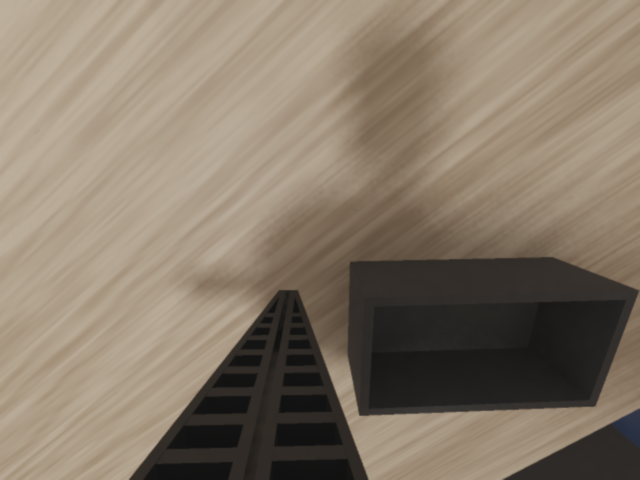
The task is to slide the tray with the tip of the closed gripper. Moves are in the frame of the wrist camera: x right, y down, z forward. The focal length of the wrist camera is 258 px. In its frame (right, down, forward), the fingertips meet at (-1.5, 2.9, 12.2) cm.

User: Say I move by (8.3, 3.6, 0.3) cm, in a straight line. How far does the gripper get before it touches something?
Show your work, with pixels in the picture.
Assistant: Path of the gripper's tip: (288, 301) to (460, 373)
Height above the table: 1.6 cm to 2.5 cm
After 2.5 cm, a finger hits the tray at (363, 333).
Answer: About 2.5 cm

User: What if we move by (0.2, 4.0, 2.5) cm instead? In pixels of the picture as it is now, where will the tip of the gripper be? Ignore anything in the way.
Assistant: (297, 362)
